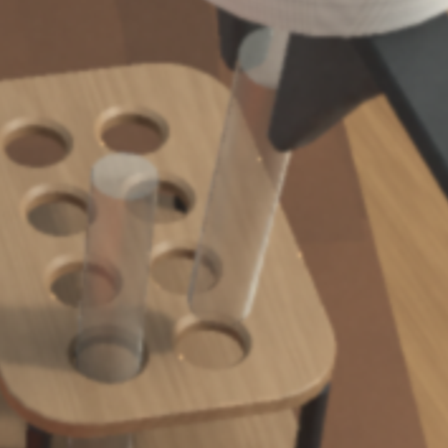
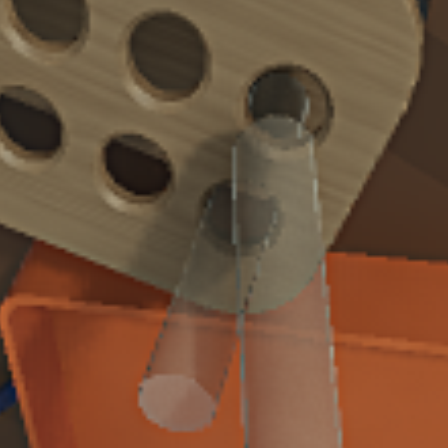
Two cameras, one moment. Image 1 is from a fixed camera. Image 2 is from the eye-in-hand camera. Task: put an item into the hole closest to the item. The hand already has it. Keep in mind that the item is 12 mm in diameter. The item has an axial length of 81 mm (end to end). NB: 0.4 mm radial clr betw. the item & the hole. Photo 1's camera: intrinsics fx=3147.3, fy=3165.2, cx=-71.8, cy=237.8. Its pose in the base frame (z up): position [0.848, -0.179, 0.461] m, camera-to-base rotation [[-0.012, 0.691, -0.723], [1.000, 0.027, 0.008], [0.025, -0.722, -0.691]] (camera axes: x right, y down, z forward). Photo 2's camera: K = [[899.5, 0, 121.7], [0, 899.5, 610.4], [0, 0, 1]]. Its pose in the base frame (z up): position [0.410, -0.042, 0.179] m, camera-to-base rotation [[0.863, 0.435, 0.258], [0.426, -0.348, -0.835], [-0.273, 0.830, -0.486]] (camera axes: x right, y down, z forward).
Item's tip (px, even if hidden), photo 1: [218, 301]
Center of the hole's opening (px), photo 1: [211, 340]
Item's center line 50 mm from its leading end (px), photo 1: [252, 159]
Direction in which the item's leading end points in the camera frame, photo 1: [-0.03, 0.50, 0.86]
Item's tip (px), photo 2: [271, 148]
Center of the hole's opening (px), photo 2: [283, 114]
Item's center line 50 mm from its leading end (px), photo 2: [291, 427]
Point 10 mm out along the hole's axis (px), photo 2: [270, 152]
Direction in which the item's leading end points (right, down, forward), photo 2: [0.02, -0.91, 0.41]
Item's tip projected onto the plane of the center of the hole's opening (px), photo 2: [284, 110]
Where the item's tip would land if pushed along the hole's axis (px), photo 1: [214, 339]

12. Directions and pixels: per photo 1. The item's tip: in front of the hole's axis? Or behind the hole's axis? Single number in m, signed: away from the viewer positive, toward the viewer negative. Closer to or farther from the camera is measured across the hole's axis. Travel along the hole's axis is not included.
0.0003

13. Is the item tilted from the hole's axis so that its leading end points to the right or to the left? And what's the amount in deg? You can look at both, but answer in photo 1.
Left, 3 deg

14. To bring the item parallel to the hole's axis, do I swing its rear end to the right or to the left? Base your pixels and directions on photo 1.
Left

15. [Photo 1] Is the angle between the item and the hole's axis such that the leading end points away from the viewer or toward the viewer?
Away
